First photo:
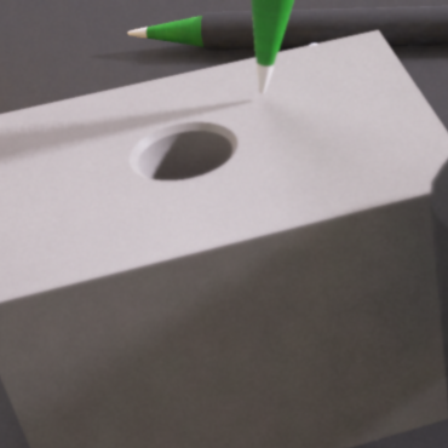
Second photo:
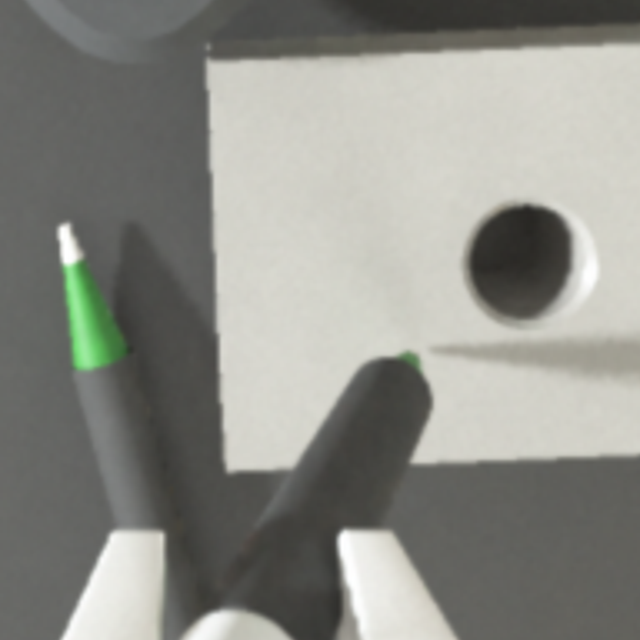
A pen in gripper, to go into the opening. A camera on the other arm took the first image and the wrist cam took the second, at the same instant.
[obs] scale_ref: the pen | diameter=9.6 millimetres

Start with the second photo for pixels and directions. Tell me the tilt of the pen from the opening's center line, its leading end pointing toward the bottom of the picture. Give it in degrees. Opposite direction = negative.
-1
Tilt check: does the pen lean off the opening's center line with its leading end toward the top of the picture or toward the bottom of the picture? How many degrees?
up, 1°
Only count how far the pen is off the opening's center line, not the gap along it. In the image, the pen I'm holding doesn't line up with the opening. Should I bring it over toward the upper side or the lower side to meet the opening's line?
upper
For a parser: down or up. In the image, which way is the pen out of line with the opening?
down
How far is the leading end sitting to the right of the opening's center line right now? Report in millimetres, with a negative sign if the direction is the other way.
-14.2
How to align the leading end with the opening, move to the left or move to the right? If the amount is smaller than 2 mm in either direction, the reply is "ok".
right
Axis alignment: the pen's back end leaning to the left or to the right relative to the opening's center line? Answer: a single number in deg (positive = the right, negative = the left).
-16
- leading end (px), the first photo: (261, 92)
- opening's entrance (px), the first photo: (183, 150)
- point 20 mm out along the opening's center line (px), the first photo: (154, 32)
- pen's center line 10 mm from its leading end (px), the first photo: (268, 34)
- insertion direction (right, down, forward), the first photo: [0.08, 0.77, 0.63]
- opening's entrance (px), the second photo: (529, 263)
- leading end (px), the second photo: (415, 351)
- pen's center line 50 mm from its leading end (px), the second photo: (343, 486)
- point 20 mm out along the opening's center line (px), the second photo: (566, 298)
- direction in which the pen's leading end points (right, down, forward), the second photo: [0.27, -0.07, 0.96]
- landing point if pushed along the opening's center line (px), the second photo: (413, 349)
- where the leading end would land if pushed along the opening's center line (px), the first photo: (263, 98)
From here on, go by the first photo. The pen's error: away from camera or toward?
Away from the camera.
